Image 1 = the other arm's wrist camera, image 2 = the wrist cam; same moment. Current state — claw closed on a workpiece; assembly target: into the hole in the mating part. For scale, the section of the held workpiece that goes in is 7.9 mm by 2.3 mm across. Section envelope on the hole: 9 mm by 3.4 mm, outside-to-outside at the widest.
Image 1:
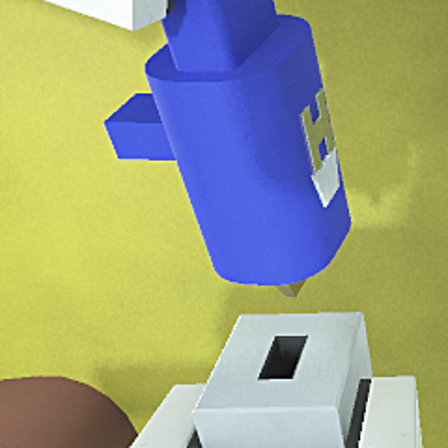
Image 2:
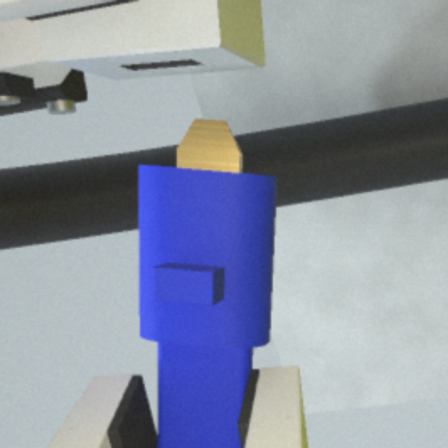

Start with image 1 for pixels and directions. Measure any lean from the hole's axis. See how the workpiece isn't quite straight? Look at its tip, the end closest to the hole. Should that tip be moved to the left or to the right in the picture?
Left
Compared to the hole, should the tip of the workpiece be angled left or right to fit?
Left.
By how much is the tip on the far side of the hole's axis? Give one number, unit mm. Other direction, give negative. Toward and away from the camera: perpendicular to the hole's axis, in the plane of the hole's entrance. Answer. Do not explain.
4.3
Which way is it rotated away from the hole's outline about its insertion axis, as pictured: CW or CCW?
CW
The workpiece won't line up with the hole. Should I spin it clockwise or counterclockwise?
Spin it 11° counterclockwise.
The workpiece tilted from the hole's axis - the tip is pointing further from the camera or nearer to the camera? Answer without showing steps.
further
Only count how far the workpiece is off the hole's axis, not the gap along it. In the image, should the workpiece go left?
Yes
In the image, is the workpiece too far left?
No
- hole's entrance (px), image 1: (283, 356)
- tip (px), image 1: (296, 287)
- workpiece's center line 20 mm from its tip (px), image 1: (251, 123)
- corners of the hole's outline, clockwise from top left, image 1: (277, 337), (305, 337), (290, 377), (261, 377)
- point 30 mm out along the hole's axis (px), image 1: (225, 93)
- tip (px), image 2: (210, 120)
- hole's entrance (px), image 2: (161, 65)
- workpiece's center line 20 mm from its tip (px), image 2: (207, 281)
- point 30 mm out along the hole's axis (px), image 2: (188, 310)
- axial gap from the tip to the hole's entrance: 6.4 mm
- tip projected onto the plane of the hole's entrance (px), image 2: (205, 64)
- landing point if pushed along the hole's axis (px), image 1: (306, 334)
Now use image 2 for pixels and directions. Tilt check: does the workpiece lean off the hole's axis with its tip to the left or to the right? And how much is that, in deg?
7° right
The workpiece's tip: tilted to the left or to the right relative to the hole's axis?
right
